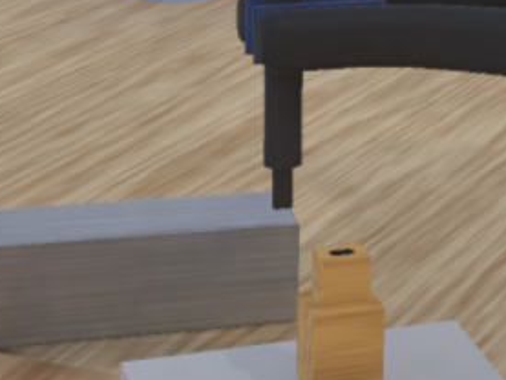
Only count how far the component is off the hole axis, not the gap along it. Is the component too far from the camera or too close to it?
Too far from the camera, by 11.8 mm.

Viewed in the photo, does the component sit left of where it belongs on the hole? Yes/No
Yes

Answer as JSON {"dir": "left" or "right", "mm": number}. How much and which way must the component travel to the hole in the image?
{"dir": "right", "mm": 9.9}

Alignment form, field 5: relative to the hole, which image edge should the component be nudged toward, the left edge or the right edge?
Right edge
